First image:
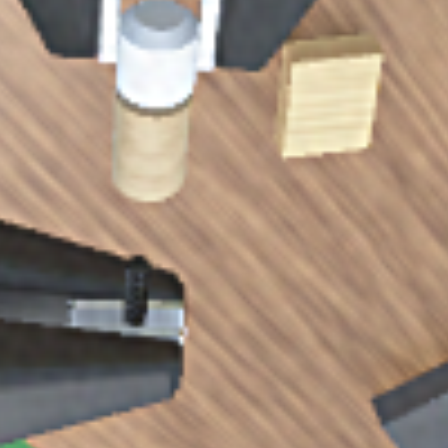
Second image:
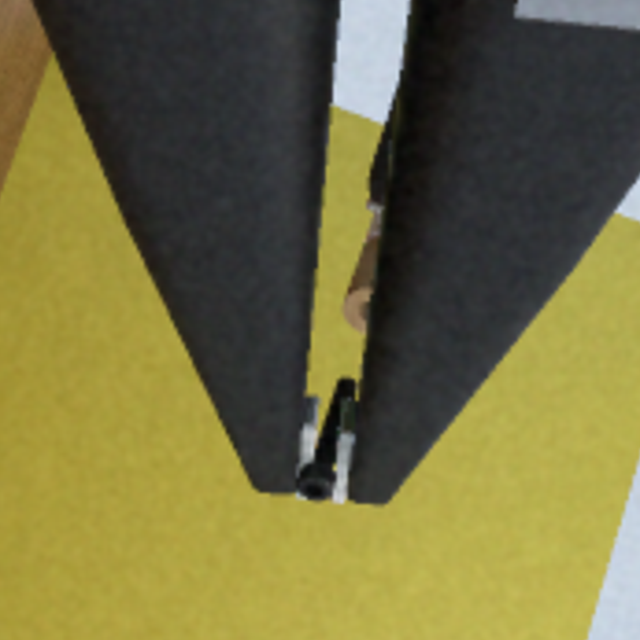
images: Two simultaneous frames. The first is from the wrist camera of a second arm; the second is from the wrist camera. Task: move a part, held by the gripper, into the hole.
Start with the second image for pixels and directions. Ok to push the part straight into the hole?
Yes. It's lined up and straight, so push it straight in.
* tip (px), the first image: (138, 263)
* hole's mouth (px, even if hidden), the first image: (147, 173)
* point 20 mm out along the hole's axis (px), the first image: (139, 285)
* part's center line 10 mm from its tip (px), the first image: (135, 315)
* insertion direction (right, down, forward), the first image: [0.04, -0.74, -0.67]
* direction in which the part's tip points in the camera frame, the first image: [0.04, -0.74, -0.67]
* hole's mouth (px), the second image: (371, 312)
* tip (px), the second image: (347, 384)
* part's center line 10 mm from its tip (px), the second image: (331, 435)
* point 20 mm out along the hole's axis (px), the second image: (342, 406)
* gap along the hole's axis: 16.0 mm
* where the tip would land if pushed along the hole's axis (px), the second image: (370, 310)
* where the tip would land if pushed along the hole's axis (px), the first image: (145, 172)
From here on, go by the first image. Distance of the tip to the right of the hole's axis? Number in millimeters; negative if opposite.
-0.3
